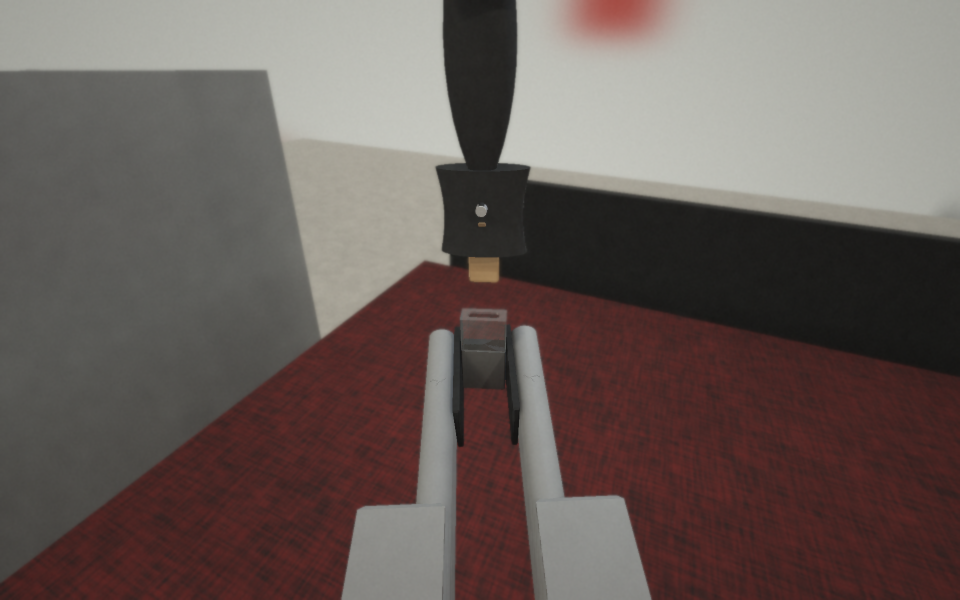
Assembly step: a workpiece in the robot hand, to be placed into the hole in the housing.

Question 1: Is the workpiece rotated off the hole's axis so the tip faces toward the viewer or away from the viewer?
away

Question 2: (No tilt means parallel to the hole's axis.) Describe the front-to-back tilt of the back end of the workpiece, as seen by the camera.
Leaning toward the camera

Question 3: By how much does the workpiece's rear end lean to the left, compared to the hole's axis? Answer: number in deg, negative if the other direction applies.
0

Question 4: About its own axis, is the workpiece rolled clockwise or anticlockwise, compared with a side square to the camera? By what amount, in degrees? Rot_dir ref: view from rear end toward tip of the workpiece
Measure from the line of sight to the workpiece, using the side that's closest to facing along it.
clockwise, 5°

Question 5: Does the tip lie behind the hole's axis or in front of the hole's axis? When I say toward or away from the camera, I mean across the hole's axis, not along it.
behind

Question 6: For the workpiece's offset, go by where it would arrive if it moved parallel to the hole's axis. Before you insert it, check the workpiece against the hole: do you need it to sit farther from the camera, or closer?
Closer

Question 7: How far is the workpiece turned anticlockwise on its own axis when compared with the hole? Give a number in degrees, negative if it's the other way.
0

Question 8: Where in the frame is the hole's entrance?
[483, 314]

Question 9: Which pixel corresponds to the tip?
[484, 280]

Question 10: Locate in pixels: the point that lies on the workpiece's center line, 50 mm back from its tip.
[481, 69]

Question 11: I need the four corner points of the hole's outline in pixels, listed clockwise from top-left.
[468, 312], [499, 313], [498, 317], [468, 316]

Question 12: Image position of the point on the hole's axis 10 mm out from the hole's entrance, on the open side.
[483, 281]

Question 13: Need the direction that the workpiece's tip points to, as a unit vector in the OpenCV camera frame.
[0.02, 0.84, 0.54]

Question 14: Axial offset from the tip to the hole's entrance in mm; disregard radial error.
7.8 mm

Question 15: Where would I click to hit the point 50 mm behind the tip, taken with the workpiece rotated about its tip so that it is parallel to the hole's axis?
[482, 69]

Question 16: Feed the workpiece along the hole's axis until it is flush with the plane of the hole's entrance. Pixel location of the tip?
[484, 305]
